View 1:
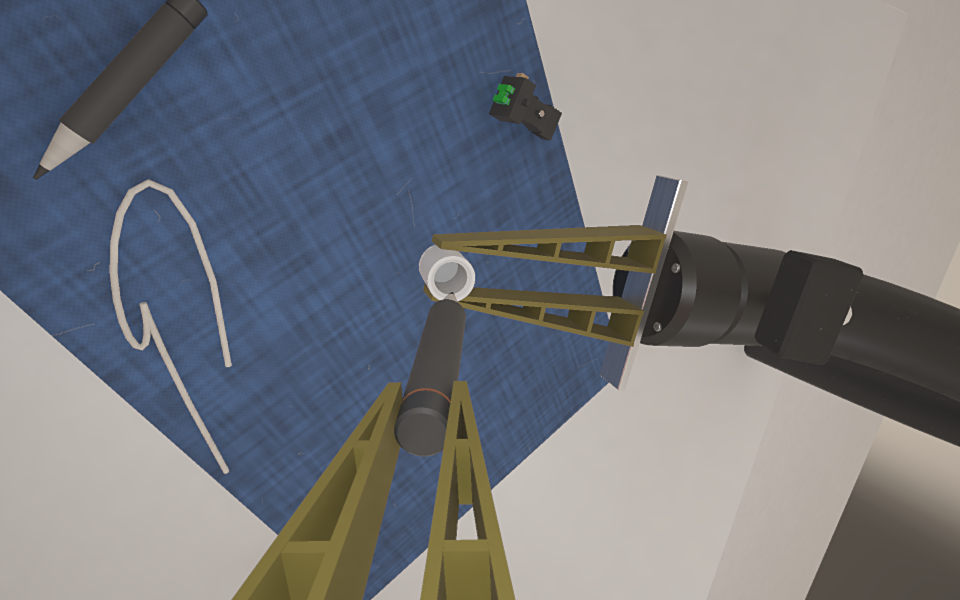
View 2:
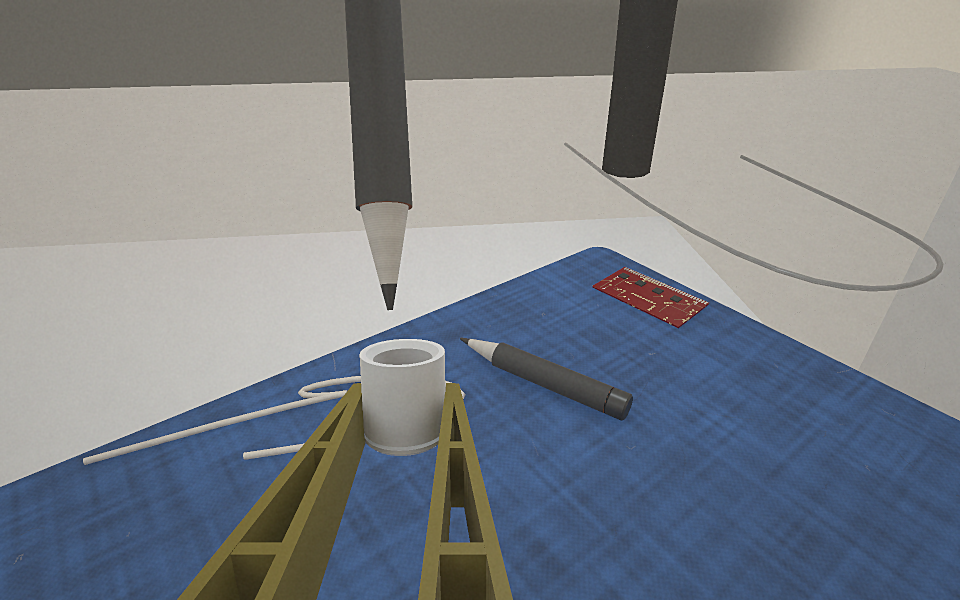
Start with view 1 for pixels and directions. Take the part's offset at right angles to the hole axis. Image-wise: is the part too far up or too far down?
Too far down
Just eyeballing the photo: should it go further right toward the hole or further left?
It should go further right.
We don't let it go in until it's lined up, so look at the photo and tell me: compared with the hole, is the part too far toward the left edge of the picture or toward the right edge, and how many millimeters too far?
Toward the left edge, 2 mm
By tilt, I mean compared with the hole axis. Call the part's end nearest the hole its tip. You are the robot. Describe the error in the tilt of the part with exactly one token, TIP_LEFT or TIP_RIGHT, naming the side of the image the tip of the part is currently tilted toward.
TIP_RIGHT
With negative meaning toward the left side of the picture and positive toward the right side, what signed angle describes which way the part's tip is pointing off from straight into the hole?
+17.0°
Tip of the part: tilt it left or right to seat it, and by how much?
Left by 17.0°
